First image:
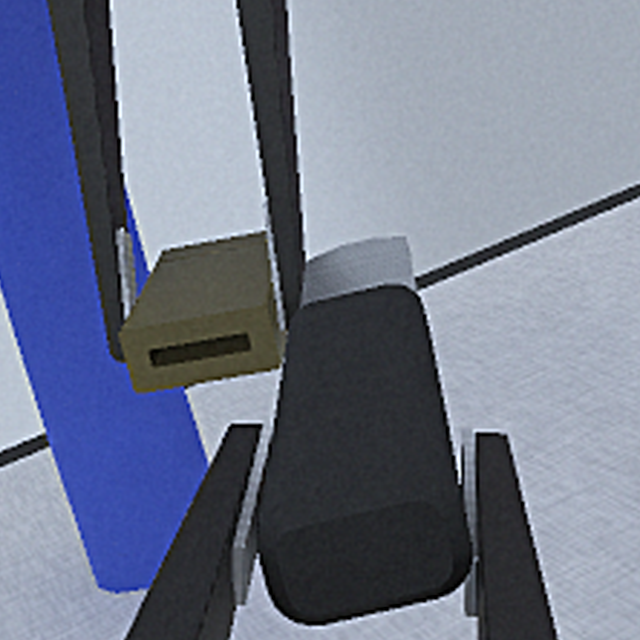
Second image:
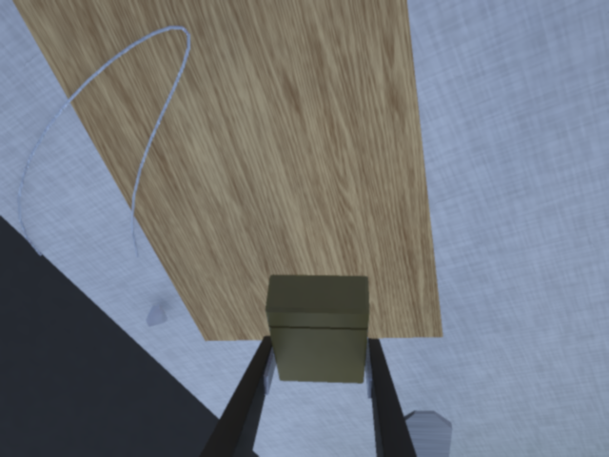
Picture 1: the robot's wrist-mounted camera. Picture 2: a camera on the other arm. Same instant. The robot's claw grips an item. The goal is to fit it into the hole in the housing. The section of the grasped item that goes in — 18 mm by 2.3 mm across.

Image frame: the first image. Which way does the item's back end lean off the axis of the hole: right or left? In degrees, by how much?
Right, 1°

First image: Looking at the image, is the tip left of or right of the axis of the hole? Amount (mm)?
Right, 22.5 mm

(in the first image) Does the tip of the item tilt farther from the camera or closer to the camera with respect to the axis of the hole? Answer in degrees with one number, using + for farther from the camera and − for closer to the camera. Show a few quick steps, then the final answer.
If it were straight, the item would be seen about 21° from end-on
It's seen about 13° from end-on
Its back end leans 21 - 13 = 8° closer to the camera, so its tip points farther from the camera
Answer: 8

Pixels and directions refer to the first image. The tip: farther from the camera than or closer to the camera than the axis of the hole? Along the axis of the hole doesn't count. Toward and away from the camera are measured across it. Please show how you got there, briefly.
The first image: tip at x=357, y=244, hole at x=199, y=350
The second image: tip at x=424, y=412, hole at x=321, y=364
Let g be the gap along the axis, d the offset away from the first image's camera, and s the offset to the right in the first image
s ≈ 22.5 mm
In the first image it looks -27.1 mm out along the axis: 0.45 g + 0.89 d - 0.08 s = -27.1
In the second image it looks 16.4 mm out along the axis: 0.46 g - 0.82 d - 0.35 s = 16.4
Solving: g = 1.1 mm, d = -29.0 mm
Answer: Closer

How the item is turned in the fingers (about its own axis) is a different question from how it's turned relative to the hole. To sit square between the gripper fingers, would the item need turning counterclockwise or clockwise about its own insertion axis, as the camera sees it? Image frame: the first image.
Clockwise

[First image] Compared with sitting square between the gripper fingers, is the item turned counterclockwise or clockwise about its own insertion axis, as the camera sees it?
Counterclockwise

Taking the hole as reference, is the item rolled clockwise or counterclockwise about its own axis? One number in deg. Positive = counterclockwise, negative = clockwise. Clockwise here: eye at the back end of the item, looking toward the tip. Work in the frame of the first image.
2

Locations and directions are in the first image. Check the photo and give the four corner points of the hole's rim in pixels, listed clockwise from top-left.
x=147, y=350, x=247, y=332, x=252, y=350, x=152, y=368

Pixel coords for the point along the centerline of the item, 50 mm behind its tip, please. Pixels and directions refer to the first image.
x=359, y=322

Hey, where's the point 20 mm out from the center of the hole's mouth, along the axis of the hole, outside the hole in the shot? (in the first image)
x=180, y=400

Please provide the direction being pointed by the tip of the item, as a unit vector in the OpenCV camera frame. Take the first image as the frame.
[0.02, -0.10, 1.00]

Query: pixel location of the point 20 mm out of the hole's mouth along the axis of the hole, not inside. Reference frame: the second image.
x=323, y=389

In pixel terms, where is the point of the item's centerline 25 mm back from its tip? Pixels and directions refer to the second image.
x=422, y=449

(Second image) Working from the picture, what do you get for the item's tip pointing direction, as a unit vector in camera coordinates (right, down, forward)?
[-0.13, -0.77, -0.62]

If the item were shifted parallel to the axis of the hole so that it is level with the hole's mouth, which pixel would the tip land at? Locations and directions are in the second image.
x=424, y=411

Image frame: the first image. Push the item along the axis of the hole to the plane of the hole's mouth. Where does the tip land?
x=357, y=242
